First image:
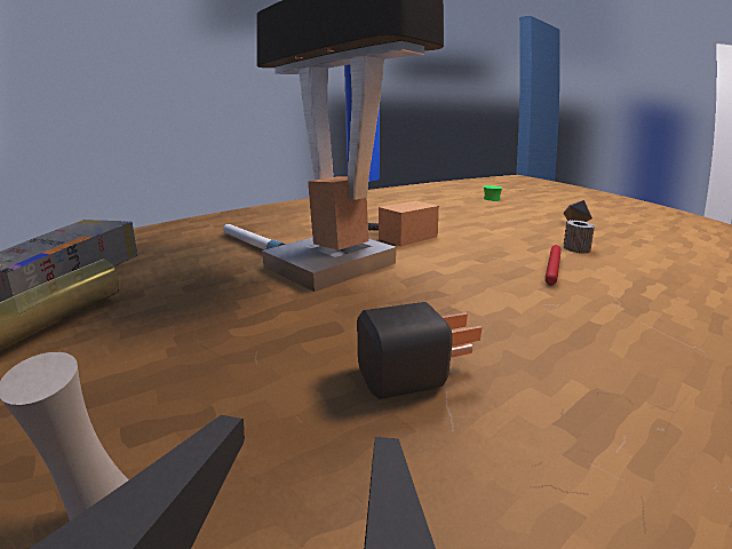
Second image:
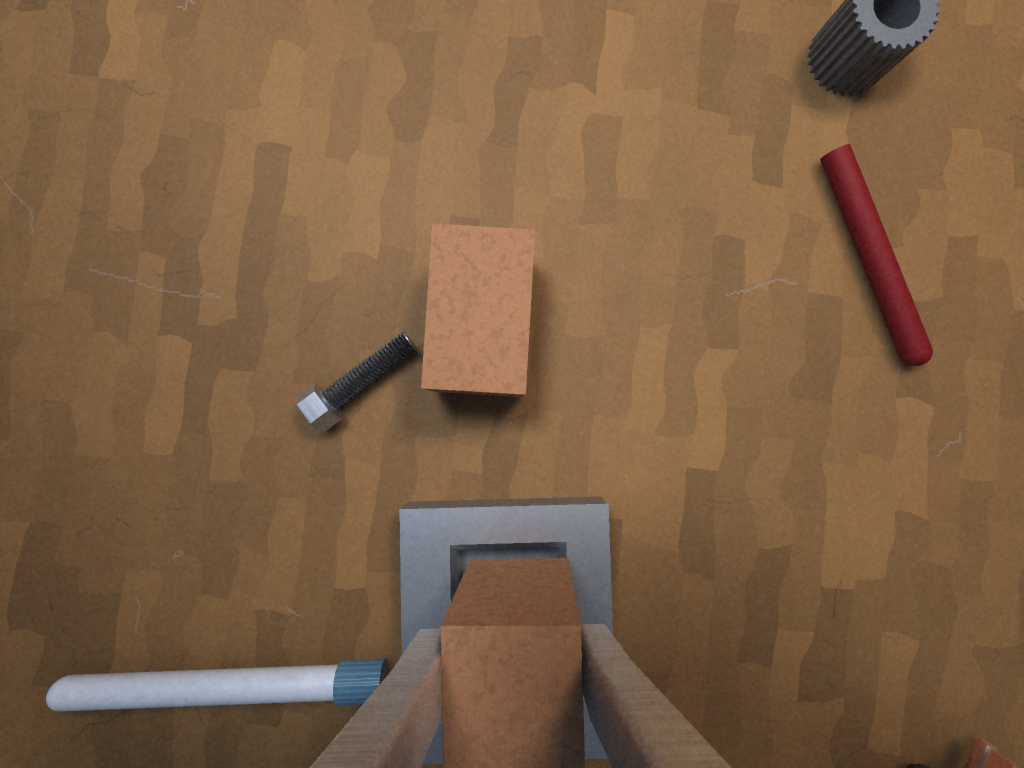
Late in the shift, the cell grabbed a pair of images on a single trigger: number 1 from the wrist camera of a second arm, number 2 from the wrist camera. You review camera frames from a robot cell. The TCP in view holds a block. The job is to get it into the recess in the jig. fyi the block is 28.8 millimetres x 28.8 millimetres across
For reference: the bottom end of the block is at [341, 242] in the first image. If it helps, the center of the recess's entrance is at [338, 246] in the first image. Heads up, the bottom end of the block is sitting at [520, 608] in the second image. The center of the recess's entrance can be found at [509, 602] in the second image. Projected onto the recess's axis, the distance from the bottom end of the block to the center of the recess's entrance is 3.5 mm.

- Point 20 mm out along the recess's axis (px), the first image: [337, 219]
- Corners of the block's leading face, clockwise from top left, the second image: [470, 558], [568, 558], [571, 658], [472, 658]
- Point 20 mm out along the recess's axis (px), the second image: [509, 631]
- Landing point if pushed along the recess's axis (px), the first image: [341, 247]
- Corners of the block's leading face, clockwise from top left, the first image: [313, 244], [343, 236], [369, 241], [338, 250]
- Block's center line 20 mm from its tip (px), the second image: [517, 639]

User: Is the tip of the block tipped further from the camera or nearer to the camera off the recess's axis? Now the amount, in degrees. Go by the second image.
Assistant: 0°

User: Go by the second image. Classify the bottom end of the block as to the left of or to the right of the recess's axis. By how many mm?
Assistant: 3.1 mm right
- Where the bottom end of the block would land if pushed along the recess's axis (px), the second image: [520, 603]
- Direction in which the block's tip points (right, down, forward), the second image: [0.05, 0.04, 1.00]

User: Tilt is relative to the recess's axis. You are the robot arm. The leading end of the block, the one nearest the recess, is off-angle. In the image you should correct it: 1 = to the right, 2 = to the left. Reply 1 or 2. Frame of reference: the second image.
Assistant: 2

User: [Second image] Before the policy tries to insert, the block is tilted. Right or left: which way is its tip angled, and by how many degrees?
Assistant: Right, 4 degrees
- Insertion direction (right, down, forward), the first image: [0.01, 0.93, 0.36]
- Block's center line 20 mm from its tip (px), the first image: [339, 215]

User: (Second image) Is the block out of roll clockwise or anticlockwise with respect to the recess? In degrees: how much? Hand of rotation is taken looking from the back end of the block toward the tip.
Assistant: 0°
